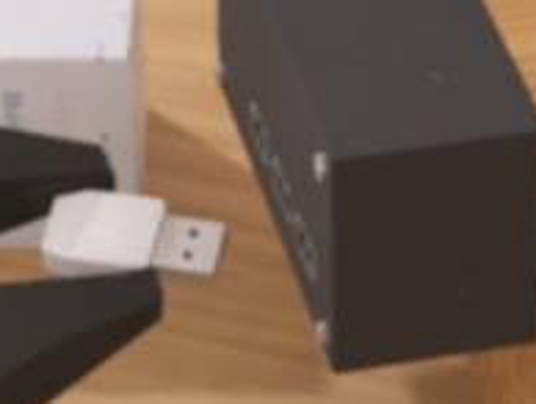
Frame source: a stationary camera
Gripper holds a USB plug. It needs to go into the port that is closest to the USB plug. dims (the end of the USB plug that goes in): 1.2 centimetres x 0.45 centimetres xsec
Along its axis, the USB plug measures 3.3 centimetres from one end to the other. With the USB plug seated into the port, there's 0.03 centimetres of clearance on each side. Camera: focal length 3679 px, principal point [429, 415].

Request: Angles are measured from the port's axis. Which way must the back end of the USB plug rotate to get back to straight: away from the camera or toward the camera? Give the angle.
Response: Toward the camera, 19°

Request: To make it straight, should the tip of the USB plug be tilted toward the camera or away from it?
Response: The tip should be tilted 19° away from the camera.

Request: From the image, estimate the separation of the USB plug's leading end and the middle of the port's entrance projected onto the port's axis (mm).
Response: 17.0

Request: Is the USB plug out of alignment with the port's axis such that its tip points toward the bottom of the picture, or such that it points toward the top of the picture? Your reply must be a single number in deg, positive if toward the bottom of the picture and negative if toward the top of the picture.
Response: 16

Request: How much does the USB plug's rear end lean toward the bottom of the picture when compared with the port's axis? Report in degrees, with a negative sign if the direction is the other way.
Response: -16

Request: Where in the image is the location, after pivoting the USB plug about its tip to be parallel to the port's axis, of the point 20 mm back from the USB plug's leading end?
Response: [116, 271]

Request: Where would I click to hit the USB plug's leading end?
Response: [221, 255]

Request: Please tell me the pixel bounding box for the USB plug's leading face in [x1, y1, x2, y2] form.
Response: [214, 223, 228, 288]

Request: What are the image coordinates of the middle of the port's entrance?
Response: [305, 246]

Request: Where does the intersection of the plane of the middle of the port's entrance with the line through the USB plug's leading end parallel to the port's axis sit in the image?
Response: [309, 242]

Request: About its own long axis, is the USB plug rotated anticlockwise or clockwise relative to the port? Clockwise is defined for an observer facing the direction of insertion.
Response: Clockwise

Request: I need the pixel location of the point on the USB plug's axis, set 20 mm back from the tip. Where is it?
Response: [116, 241]

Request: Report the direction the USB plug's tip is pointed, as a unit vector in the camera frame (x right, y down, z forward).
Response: [0.99, 0.13, -0.10]

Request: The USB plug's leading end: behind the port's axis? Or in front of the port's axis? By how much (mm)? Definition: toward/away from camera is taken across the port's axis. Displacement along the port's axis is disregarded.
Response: Can't tell exactly from this view: probably between 15.0 mm in front and 3.0 mm in front. I'd look again from closer, or from another side.

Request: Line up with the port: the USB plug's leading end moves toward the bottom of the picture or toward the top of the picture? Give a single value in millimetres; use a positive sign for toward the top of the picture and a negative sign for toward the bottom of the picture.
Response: -0.7

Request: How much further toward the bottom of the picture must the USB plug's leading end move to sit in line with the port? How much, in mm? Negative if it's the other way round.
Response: 0.7

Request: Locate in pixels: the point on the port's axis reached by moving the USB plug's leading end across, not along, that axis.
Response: [217, 260]
